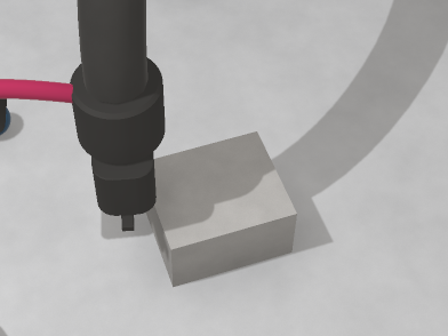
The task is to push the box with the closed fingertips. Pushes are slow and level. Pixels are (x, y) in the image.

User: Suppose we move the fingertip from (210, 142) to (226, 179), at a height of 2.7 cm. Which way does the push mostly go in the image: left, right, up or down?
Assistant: down

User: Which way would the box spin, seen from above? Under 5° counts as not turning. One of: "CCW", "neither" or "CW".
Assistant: CW
